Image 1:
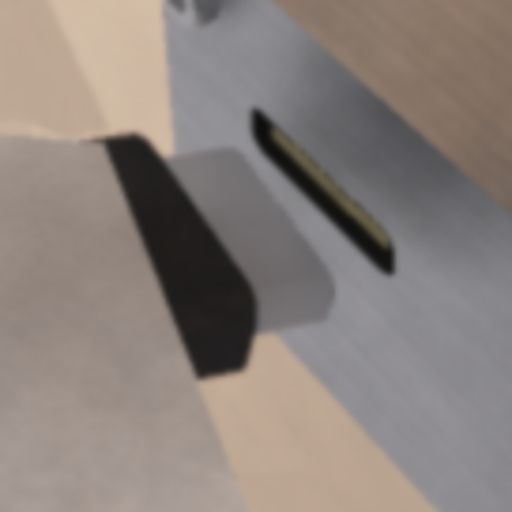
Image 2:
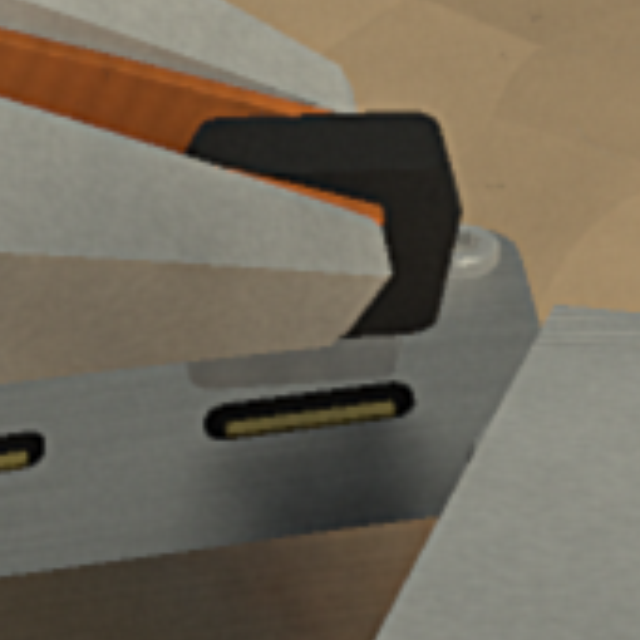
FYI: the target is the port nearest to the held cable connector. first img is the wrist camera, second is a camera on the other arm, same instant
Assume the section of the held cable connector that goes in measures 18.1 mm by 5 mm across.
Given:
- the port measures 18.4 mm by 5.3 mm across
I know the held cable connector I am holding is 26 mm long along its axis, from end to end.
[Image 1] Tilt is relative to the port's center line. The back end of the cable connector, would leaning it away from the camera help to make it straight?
Yes
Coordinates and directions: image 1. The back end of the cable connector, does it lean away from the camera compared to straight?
No
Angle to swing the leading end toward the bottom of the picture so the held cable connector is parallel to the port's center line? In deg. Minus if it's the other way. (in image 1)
-17
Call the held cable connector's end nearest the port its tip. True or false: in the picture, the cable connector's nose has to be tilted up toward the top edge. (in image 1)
True
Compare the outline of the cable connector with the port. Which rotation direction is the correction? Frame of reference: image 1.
Clockwise
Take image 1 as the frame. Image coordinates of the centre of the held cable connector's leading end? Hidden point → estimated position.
(277, 230)
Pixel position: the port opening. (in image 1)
(319, 189)
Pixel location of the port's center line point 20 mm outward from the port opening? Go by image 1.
(101, 309)
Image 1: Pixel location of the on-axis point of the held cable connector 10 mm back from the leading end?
(159, 251)
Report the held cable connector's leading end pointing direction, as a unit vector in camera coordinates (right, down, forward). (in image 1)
[0.93, -0.13, 0.33]
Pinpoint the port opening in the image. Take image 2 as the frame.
(309, 410)
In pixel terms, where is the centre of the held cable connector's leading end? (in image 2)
(292, 362)
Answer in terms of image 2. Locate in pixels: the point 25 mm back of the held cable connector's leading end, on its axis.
(320, 154)
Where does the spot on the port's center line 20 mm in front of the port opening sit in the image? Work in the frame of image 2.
(281, 215)
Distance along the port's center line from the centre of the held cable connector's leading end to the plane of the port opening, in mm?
4.7 mm
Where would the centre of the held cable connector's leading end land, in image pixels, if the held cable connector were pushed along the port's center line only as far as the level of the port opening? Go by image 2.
(298, 405)
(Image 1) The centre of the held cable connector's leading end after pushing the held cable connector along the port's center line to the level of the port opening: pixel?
(326, 203)
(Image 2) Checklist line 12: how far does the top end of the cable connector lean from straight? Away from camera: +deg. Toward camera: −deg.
-16°
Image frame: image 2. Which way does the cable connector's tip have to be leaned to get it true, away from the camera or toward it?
Toward
